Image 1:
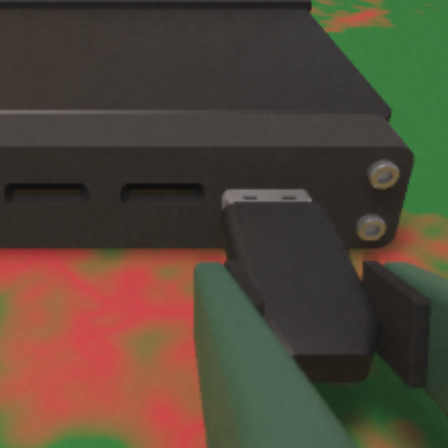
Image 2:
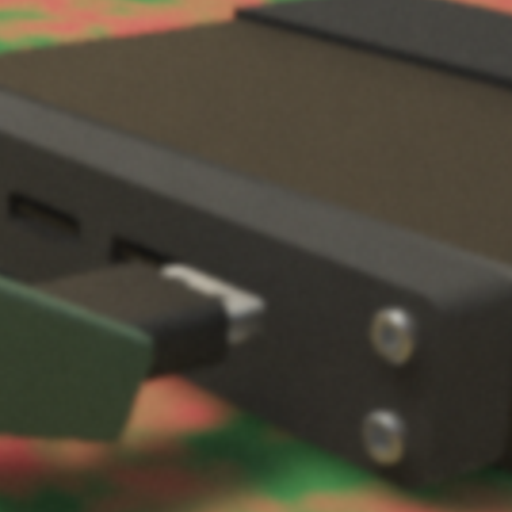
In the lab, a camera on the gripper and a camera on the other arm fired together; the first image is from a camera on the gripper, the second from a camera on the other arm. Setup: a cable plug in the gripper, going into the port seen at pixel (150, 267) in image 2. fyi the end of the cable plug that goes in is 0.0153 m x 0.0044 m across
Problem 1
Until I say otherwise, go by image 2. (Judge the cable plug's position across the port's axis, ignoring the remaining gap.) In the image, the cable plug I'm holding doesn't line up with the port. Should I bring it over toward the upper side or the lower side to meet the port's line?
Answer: upper
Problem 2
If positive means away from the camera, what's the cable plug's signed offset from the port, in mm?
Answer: -17 mm
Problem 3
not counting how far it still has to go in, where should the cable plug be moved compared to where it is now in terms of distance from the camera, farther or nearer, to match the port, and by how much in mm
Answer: farther, 17 mm
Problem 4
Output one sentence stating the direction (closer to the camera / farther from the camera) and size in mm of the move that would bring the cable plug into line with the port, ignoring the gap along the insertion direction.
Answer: Move it 17 mm farther from the camera.
